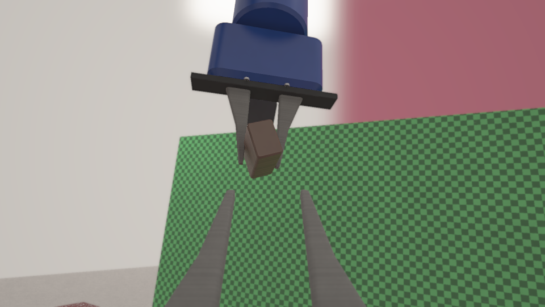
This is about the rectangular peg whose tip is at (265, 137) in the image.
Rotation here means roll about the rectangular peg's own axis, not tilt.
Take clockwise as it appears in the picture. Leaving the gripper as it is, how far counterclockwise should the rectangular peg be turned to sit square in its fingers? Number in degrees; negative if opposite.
-21
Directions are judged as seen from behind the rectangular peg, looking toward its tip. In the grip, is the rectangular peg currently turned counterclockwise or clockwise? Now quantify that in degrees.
21° clockwise
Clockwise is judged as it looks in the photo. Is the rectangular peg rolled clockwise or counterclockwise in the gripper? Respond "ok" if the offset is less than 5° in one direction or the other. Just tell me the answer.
Counterclockwise
